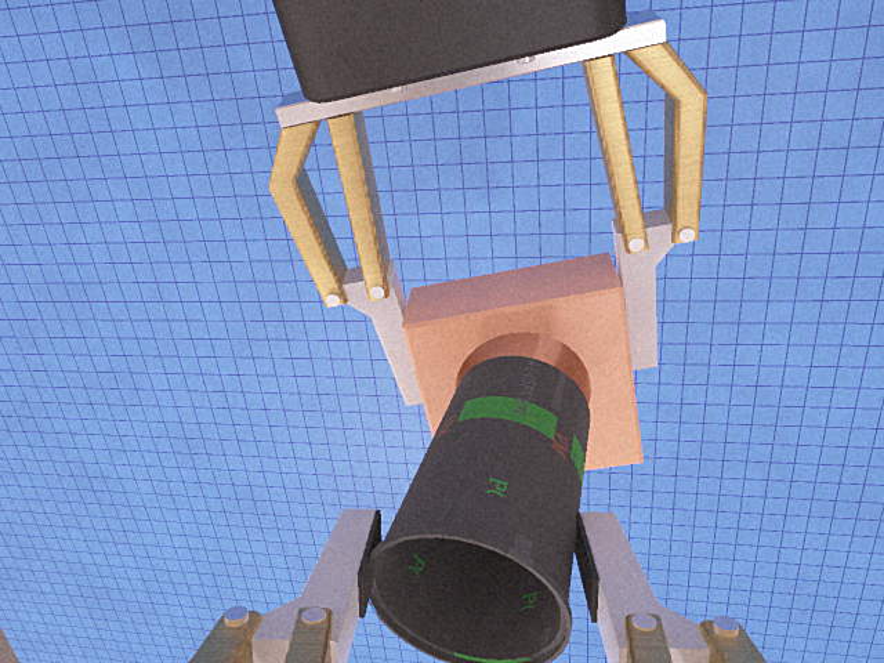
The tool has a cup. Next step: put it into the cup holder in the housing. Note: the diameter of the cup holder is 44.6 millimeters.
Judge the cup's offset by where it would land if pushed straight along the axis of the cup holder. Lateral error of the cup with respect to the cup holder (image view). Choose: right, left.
Left
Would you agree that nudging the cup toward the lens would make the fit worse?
Yes
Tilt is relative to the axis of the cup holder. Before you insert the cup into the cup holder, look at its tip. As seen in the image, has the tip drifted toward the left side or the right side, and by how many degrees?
The right side, 13 degrees
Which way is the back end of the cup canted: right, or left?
It's canted left.
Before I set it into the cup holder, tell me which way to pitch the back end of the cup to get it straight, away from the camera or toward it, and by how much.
Toward the camera by 7°
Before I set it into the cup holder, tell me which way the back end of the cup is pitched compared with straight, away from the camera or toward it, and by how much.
Away from the camera by 7°
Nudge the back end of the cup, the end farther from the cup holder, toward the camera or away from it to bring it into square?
Toward the camera
